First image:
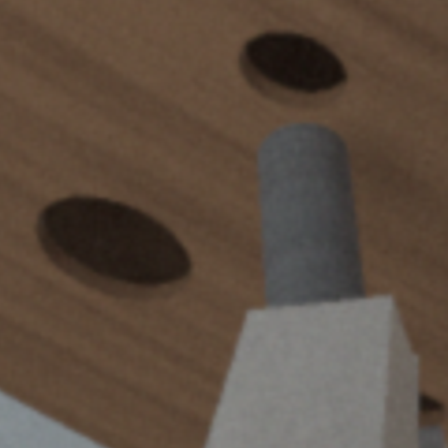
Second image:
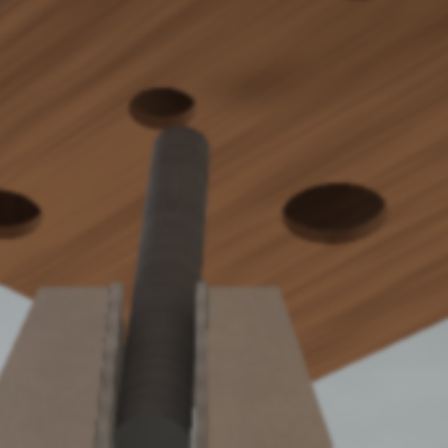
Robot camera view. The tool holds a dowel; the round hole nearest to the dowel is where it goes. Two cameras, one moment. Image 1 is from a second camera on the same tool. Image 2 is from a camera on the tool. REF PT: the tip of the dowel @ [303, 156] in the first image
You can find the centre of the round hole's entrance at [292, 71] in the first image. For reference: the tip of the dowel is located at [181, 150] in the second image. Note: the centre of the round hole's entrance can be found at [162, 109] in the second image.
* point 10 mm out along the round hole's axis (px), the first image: [264, 155]
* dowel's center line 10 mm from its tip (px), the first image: [310, 240]
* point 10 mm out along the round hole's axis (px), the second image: [159, 177]
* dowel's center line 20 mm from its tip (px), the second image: [168, 274]
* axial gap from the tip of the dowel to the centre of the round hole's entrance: 7.4 mm
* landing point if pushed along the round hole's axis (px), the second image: [182, 99]
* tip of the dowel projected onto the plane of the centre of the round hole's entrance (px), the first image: [322, 93]

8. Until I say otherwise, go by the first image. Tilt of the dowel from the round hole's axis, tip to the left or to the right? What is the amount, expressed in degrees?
left, 14°

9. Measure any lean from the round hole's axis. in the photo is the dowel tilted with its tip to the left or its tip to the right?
left

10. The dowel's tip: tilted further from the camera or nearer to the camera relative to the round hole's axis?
further

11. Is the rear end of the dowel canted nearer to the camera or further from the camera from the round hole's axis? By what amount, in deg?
nearer, 10°

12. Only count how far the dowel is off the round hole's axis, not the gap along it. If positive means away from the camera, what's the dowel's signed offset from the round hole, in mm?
+1.6 mm

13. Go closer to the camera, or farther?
Closer.

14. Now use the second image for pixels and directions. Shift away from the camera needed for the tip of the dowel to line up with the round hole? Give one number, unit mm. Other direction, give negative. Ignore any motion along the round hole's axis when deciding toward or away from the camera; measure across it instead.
2.1

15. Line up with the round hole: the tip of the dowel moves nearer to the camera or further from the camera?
further
